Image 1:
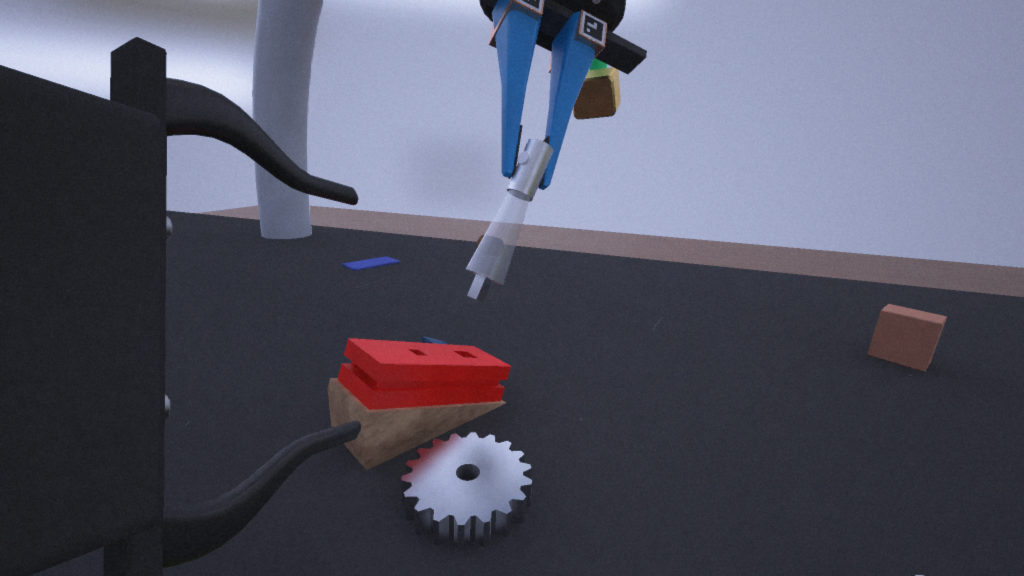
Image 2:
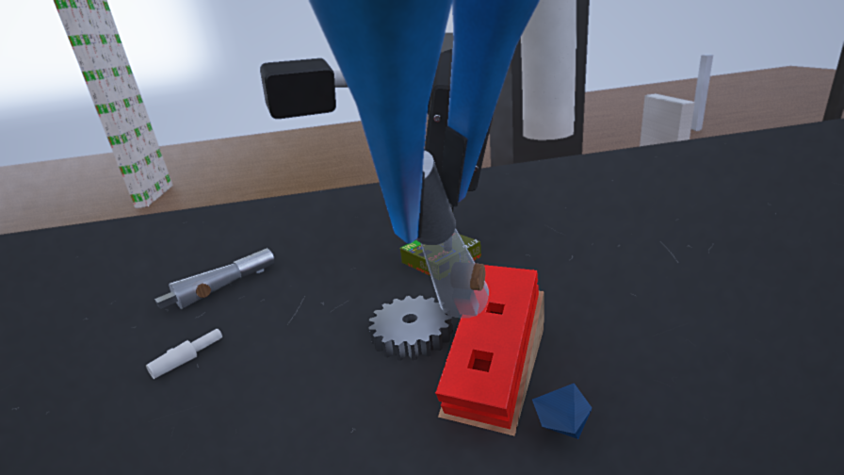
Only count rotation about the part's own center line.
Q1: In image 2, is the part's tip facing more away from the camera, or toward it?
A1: away
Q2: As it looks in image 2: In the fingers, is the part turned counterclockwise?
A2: yes
